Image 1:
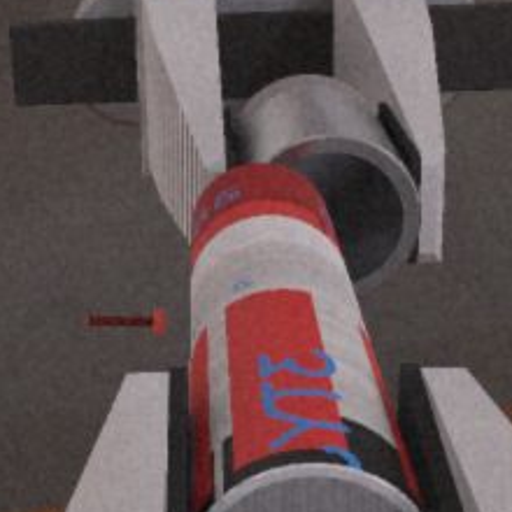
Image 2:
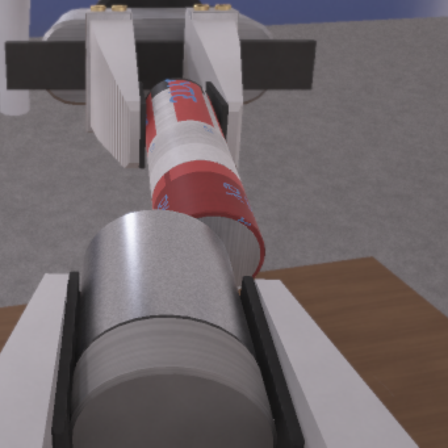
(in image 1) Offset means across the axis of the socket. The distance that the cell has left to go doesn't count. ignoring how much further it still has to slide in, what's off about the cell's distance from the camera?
it's too close
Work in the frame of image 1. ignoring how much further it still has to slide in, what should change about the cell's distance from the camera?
make it farther
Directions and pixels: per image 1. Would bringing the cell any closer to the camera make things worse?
Yes
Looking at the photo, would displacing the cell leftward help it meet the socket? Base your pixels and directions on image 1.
No
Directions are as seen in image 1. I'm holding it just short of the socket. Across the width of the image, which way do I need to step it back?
To the right.
